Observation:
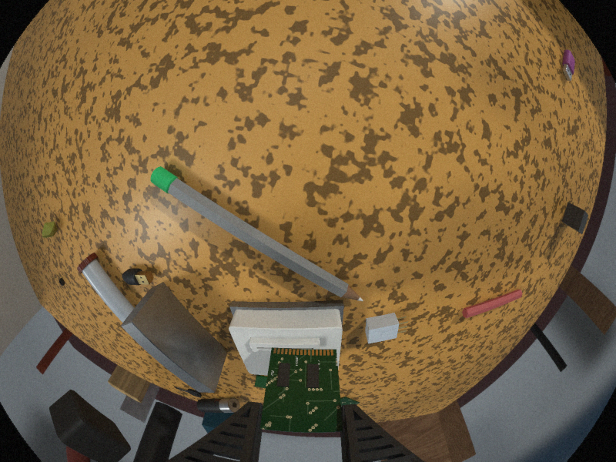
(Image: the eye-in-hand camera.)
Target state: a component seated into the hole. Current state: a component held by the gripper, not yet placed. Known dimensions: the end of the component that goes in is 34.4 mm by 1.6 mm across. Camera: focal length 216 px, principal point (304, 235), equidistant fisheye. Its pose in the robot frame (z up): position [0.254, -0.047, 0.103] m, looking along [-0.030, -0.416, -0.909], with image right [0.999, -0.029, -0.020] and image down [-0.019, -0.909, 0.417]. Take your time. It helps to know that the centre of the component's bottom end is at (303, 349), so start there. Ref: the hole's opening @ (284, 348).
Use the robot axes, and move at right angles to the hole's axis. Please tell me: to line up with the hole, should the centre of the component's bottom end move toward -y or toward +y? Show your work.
Move to the right ≈ -11.0 mm, along [1.00, -0.10, 0.00]
Move further from the camera ≈ 13.2 mm, along [-0.10, -1.00, 0.00]
y: -11.0 × -0.1 + 13.2 × -1.0 = -12.1 mm
Final answer: -y
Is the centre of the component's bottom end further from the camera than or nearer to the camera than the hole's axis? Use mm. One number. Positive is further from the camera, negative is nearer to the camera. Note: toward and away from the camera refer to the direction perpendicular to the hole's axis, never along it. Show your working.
Leading end at (303, 349), hole at (284, 348)
Gap along the axis ≈ 8.7 mm
Pushed straight in, it lands at (304, 337)
Its miss has a component of 12.9 px nearer to the camera
Scale that way ≈ 0.98 px/mm
Offset = 12.9 / 0.98 = 13.2 mm
Final answer: -13.2
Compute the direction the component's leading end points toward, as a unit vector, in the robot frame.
[0.01, 0.04, -1.00]
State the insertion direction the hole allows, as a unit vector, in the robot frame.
[0.00, 0.00, -1.00]
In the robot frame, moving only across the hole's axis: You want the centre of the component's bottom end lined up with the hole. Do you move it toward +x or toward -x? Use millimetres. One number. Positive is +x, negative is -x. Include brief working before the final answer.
Move to the right ≈ -11.0 mm, along [1.00, -0.10, 0.00]
Move further from the camera ≈ 13.2 mm, along [-0.10, -1.00, 0.00]
x: -11.0 × 1.0 + 13.2 × -0.1 = -12.3 mm
Final answer: -12.3
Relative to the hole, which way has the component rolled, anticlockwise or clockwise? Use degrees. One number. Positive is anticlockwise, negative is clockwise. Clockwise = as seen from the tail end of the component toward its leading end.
-4
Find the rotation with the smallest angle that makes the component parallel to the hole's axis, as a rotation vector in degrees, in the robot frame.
[-3, 0, 0]
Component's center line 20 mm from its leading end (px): (302, 382)
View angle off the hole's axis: 55°
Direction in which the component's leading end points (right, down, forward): [0.02, -0.46, 0.89]
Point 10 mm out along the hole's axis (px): (283, 362)
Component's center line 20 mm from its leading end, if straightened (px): (303, 381)
